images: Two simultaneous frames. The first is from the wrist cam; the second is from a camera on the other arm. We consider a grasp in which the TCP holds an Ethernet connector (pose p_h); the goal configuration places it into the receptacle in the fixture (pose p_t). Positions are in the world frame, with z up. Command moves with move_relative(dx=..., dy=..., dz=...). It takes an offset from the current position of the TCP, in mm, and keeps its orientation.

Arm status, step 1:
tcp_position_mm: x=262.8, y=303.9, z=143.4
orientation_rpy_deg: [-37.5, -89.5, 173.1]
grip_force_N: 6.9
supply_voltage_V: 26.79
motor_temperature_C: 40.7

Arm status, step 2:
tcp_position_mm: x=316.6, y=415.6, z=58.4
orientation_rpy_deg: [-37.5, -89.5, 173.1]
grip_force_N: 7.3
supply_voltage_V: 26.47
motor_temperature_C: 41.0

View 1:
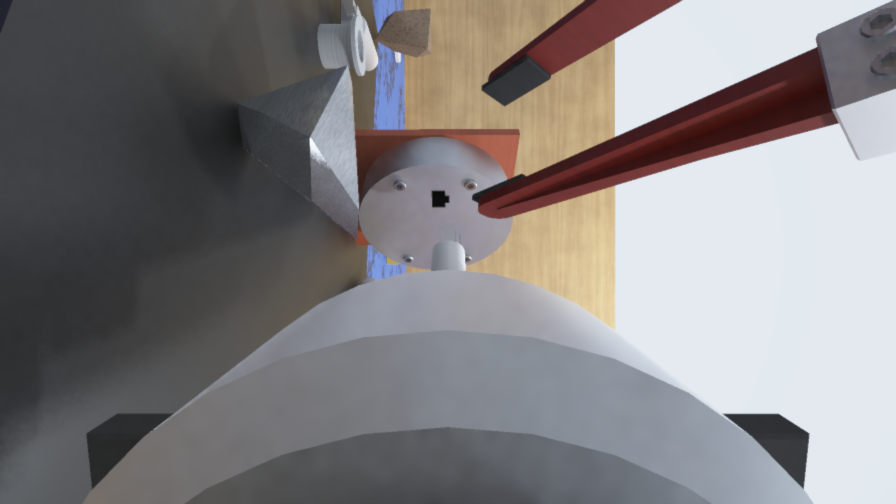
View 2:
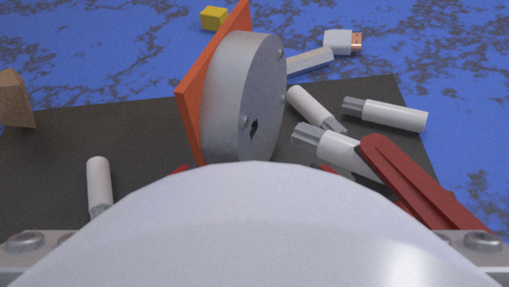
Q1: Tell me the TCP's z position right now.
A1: 58.4 mm

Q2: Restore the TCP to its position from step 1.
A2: move_relative(dx=-53.8, dy=-111.7, dz=85.0)
